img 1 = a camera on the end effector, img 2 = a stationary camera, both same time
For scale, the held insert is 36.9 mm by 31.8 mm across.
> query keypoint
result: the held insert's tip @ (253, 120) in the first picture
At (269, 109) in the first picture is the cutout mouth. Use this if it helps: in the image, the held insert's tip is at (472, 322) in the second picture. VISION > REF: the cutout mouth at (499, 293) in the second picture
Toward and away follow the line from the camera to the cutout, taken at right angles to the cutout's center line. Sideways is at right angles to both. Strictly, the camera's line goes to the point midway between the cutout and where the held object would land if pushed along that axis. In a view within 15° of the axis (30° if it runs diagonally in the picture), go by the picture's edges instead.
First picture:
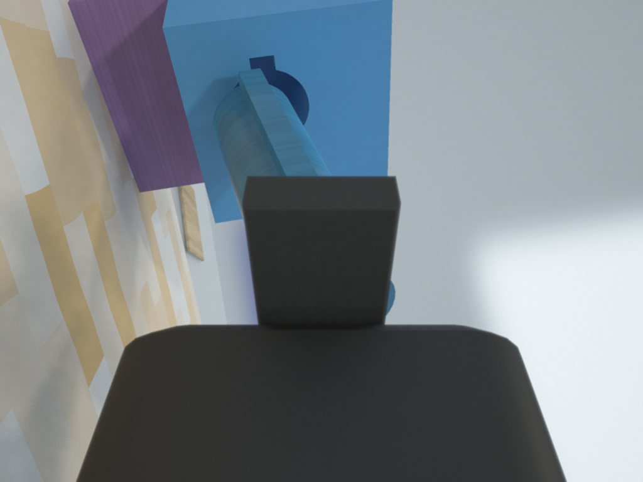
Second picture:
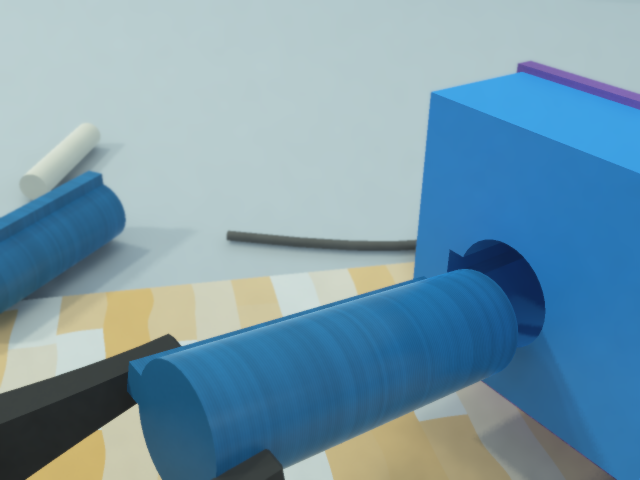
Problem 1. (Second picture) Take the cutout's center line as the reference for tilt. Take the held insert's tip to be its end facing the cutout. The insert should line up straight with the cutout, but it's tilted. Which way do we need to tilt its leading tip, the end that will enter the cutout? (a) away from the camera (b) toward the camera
b

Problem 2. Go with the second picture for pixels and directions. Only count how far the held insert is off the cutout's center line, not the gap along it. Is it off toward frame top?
No

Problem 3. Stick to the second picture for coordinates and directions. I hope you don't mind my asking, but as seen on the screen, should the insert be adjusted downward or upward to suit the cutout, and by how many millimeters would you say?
Upward, 4.3 mm

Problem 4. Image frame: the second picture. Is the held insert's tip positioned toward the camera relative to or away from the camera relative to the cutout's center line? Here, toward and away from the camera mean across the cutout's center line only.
Away

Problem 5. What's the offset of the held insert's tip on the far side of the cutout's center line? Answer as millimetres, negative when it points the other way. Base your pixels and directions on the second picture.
5.4

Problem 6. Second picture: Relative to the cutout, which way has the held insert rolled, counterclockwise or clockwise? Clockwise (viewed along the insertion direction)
Clockwise

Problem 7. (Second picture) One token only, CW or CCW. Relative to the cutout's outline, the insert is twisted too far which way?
CW
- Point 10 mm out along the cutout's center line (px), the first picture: (271, 120)
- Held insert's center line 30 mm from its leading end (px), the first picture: (272, 164)
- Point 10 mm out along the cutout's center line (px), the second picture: (475, 304)
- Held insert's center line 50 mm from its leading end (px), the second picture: (344, 369)
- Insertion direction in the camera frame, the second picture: [0.82, -0.26, 0.52]
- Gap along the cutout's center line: 9.5 mm
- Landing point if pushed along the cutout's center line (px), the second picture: (494, 312)
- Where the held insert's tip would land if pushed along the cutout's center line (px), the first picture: (252, 110)

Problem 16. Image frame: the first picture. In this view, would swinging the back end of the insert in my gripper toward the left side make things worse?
No

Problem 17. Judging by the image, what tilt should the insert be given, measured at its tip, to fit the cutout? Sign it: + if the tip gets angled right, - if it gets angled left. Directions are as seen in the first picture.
8°

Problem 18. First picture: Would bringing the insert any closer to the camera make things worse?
Yes
